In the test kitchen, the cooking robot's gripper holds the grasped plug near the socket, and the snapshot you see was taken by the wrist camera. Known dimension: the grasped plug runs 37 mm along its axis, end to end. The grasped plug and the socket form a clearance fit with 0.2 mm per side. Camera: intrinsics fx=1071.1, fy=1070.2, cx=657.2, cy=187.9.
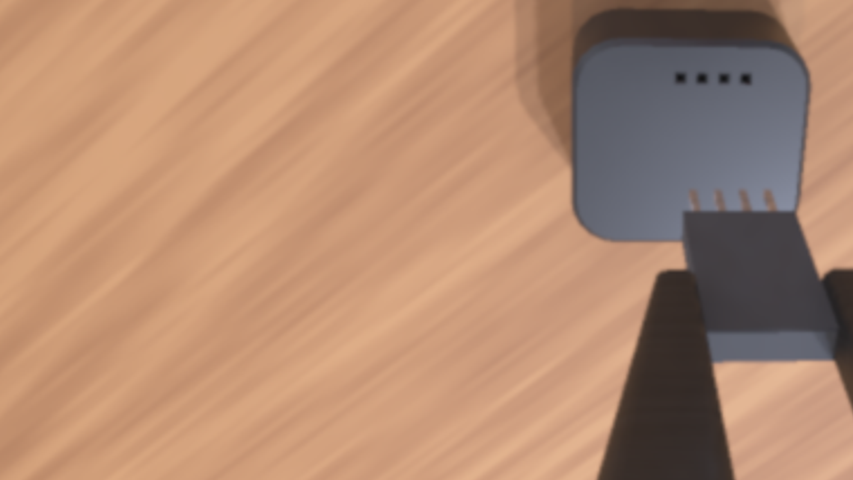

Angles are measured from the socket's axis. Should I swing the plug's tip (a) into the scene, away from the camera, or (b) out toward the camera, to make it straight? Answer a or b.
a

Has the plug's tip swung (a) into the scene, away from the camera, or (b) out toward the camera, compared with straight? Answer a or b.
b

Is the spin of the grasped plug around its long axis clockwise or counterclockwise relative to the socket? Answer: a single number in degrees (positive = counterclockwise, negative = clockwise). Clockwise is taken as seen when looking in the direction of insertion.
0

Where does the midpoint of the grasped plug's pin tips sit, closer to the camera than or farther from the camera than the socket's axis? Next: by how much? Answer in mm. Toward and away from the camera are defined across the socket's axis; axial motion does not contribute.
Farther, 8 mm

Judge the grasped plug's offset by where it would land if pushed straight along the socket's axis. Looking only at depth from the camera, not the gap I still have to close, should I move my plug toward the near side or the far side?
Toward the near side.

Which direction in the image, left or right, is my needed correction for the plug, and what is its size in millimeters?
Right, 3 mm

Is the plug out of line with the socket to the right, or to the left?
left

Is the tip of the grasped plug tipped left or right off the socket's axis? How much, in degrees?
Right, 1 deg
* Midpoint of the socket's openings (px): x=713, y=78
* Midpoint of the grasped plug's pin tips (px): x=729, y=192
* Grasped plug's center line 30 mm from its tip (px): x=760, y=311
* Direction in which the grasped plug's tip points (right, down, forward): [-0.06, -0.46, 0.89]
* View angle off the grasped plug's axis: 29 deg
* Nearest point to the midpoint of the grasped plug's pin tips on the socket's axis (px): x=733, y=138
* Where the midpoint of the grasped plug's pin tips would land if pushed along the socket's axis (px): x=710, y=127
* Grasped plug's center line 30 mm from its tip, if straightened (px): x=761, y=301
